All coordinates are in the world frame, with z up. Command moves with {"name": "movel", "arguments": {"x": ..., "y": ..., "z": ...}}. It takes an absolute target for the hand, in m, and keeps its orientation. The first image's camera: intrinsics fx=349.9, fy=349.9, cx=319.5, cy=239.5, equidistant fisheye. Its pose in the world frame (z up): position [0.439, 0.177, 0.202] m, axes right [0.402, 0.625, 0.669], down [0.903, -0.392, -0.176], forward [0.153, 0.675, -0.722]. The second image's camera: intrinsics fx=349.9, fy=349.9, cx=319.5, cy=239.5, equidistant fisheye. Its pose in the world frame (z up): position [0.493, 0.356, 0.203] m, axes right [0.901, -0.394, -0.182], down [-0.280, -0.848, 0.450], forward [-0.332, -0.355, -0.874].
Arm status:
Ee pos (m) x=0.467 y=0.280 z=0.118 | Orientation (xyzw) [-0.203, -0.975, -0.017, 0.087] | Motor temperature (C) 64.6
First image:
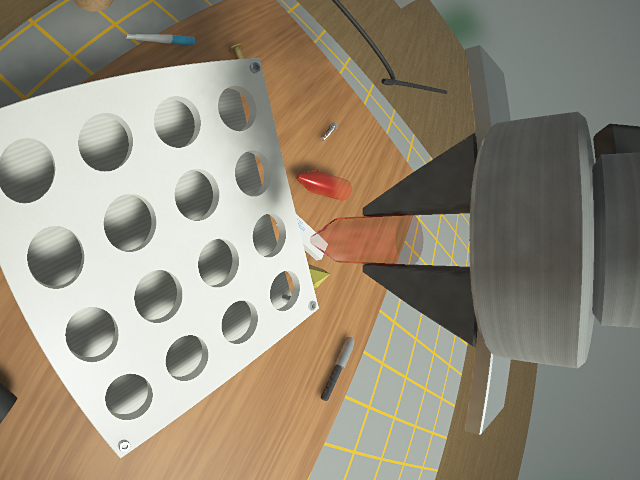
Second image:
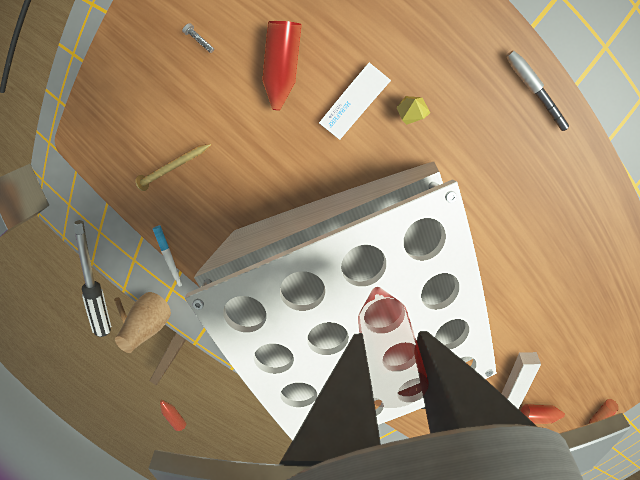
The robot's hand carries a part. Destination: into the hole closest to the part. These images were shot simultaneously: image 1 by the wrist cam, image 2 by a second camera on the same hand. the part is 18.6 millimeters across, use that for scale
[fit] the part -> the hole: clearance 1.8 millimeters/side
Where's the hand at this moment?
x=0.467 y=0.280 z=0.118
